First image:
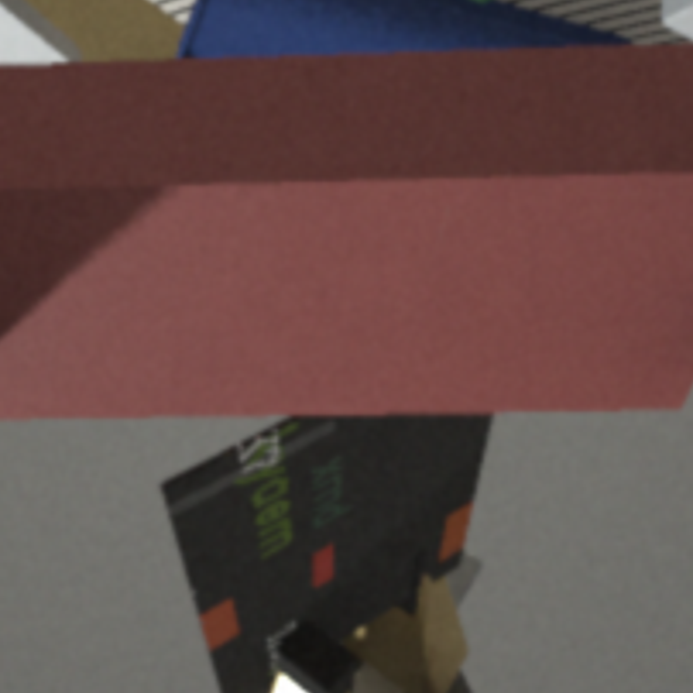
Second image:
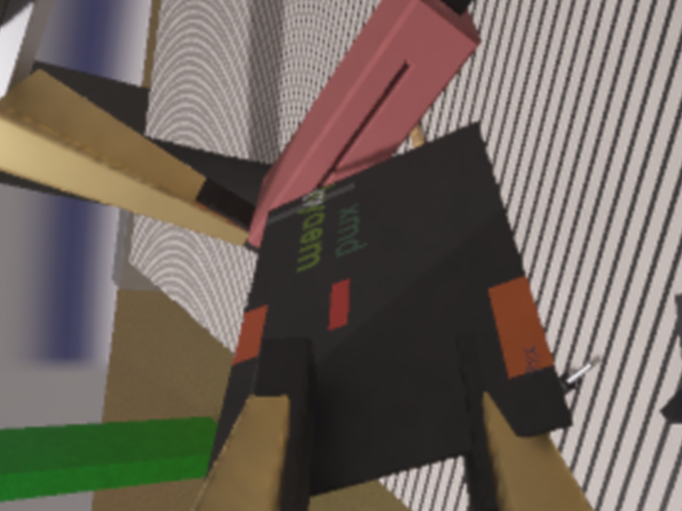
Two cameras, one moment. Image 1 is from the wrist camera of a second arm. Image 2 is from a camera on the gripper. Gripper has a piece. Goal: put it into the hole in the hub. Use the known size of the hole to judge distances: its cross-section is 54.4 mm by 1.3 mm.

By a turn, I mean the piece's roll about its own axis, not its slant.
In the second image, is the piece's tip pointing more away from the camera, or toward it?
Away
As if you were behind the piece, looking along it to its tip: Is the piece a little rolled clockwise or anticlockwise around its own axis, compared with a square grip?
Anticlockwise
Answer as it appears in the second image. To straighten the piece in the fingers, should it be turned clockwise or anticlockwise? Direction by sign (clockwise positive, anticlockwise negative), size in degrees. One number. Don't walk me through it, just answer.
+23
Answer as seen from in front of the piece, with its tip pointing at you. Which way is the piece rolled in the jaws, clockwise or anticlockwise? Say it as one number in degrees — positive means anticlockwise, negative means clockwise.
-23
